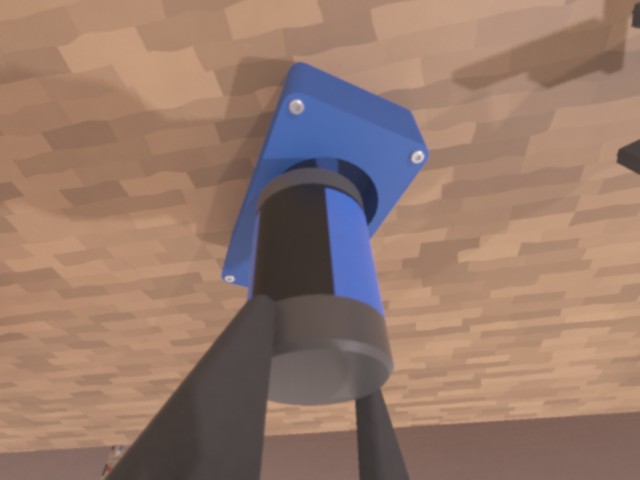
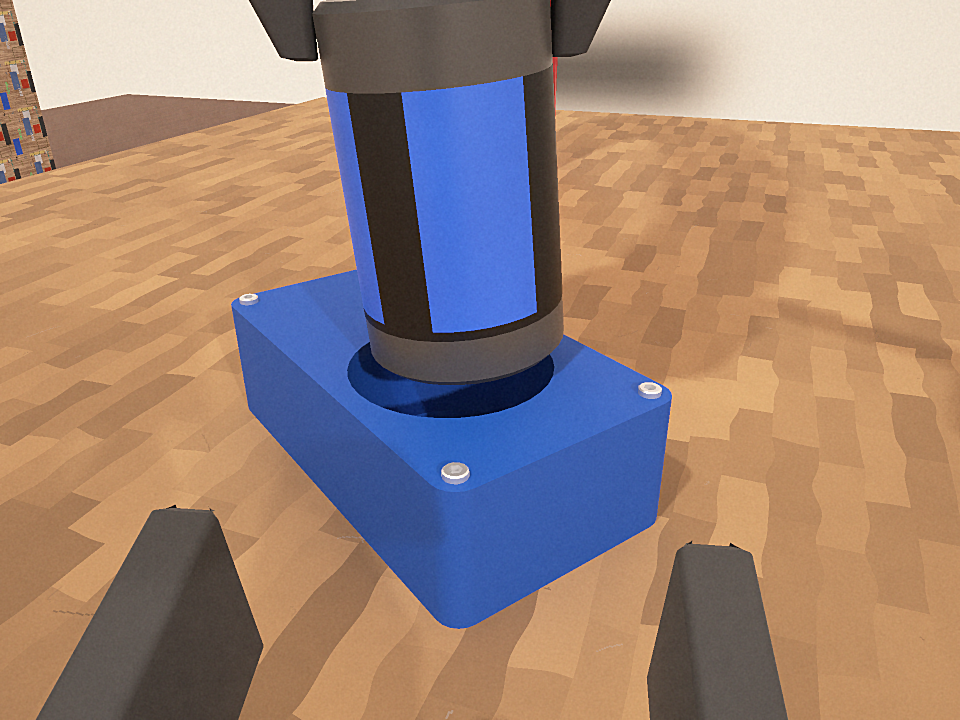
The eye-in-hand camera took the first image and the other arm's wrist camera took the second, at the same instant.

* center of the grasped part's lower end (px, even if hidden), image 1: [309, 208]
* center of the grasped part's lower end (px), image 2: [467, 341]
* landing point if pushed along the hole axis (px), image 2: [467, 354]
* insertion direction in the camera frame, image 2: [0.01, 0.89, 0.46]
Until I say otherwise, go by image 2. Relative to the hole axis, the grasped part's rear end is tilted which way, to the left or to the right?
left
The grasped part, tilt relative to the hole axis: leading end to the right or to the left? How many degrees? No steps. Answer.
right, 5°
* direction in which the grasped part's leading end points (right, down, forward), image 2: [0.09, 0.88, 0.46]
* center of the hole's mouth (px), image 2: [451, 364]
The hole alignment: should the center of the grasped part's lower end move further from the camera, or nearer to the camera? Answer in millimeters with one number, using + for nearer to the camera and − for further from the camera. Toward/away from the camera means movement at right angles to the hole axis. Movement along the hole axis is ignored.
+5.3
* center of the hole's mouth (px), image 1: [324, 205]
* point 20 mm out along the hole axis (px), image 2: [449, 291]
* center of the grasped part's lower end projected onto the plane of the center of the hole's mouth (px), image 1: [310, 203]
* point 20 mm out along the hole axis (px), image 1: [324, 232]
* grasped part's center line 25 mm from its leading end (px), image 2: [457, 249]
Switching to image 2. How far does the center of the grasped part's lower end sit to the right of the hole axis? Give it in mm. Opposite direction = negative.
+4.4
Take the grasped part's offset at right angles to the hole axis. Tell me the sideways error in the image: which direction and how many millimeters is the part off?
Right, 4.4 mm
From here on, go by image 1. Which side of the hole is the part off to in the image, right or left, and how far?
Left, 6.8 mm
